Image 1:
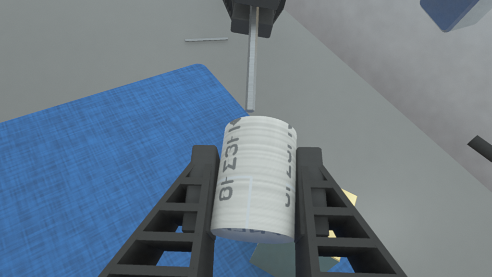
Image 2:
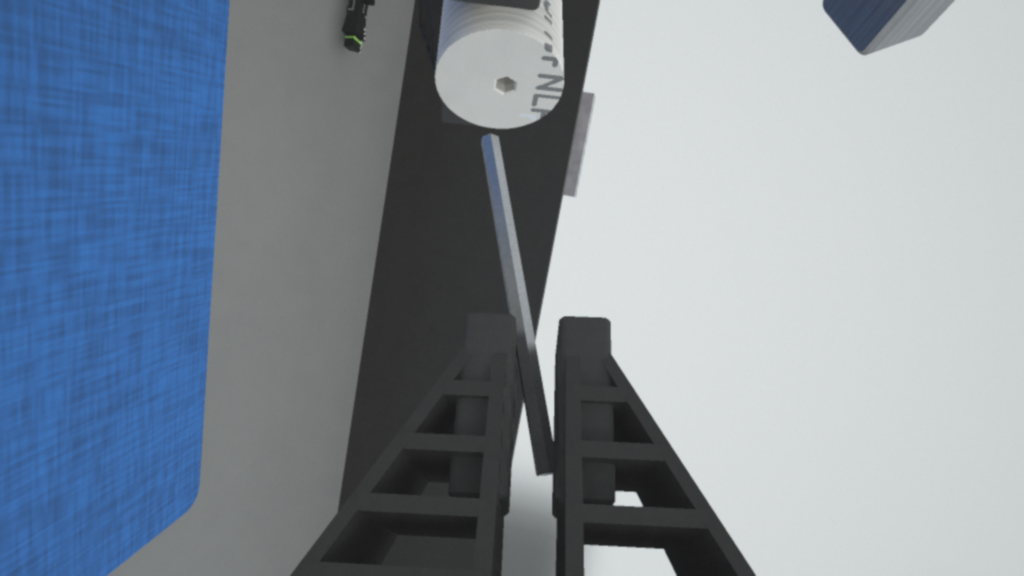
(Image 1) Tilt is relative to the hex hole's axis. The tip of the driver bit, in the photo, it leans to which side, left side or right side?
right

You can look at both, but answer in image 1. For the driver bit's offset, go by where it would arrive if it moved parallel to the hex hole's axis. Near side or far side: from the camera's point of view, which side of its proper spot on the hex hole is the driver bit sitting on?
Far side

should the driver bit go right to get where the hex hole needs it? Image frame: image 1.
yes

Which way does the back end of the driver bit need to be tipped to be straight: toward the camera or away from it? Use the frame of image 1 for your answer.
The back end needs to be tipped away from the camera.
